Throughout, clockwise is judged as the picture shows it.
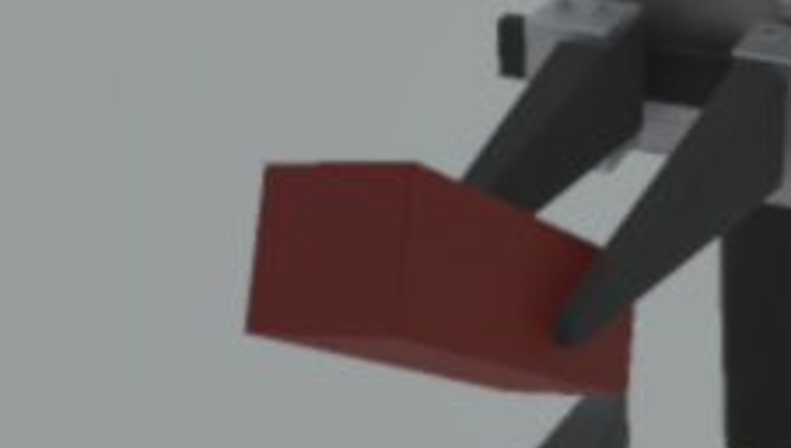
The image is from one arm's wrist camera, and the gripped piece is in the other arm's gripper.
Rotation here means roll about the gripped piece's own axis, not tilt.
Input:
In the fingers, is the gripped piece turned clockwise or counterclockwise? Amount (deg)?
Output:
counterclockwise, 9°
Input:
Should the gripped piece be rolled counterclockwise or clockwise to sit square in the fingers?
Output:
clockwise
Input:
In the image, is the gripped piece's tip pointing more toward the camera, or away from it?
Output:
toward
